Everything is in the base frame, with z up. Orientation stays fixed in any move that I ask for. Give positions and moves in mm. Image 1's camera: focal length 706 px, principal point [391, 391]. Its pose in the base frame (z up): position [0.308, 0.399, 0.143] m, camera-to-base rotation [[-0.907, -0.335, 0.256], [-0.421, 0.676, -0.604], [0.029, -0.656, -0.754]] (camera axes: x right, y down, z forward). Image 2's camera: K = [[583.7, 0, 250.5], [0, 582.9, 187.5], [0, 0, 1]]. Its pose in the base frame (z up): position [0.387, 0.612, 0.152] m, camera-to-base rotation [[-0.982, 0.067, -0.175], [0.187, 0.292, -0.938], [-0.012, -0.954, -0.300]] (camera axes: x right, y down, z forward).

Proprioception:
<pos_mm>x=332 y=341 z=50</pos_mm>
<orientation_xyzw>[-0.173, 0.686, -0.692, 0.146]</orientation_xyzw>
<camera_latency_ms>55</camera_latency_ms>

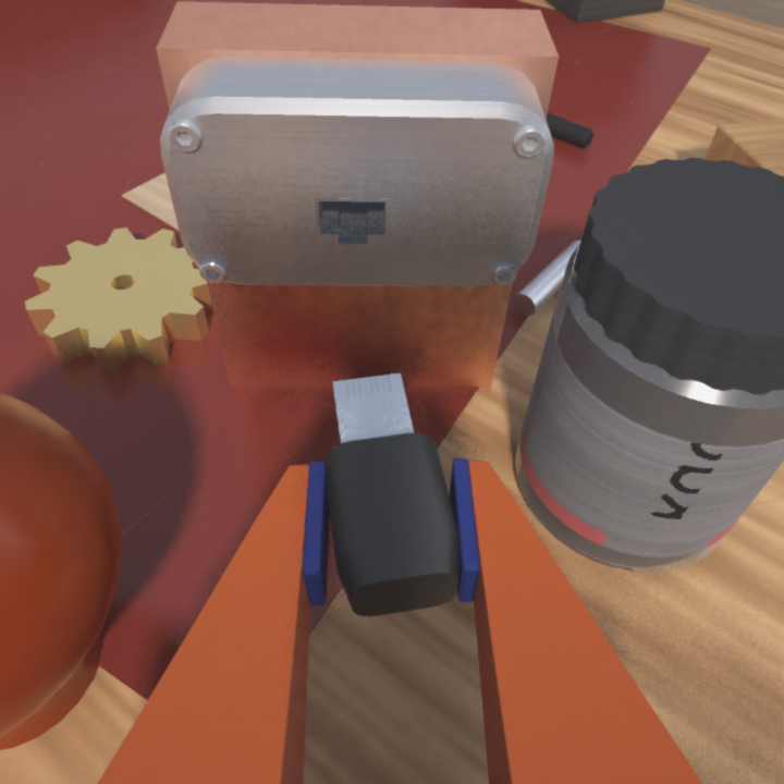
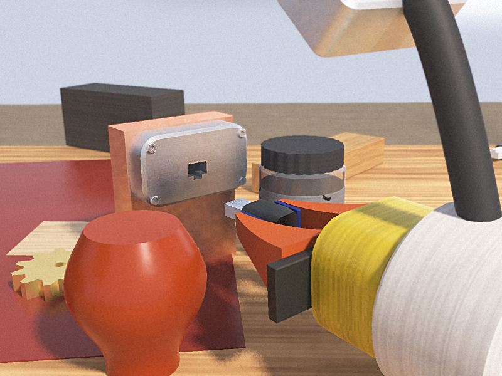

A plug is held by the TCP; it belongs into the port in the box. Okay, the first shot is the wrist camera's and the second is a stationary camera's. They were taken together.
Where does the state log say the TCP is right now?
x=332 y=341 z=50
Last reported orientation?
[-0.173, 0.686, -0.692, 0.146]
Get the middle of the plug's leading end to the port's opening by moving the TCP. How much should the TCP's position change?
x=15 y=-25 z=15
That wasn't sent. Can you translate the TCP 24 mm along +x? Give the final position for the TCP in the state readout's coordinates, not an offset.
x=356 y=341 z=50
